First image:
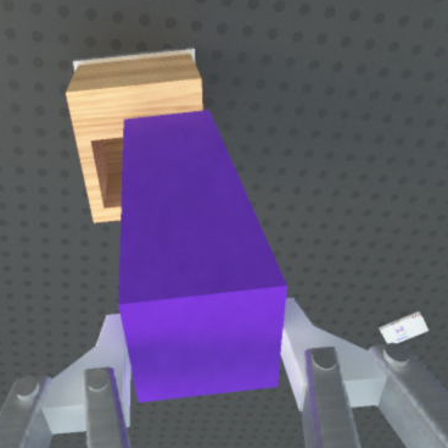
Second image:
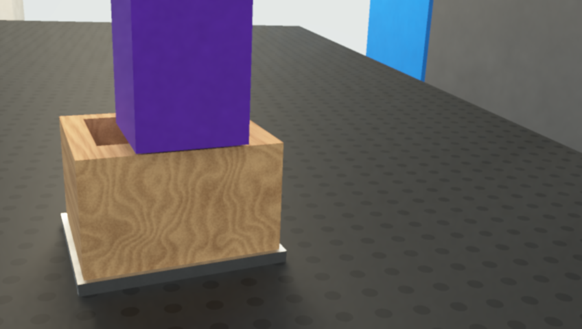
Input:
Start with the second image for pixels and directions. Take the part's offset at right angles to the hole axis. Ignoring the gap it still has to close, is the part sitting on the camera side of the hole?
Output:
Yes
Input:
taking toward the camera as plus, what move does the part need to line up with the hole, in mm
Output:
-13.6 mm
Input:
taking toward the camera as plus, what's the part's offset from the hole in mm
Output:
+13.6 mm
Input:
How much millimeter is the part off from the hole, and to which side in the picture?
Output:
12.6 mm to the right
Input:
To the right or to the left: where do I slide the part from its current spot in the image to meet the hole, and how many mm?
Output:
To the left, 12.6 mm
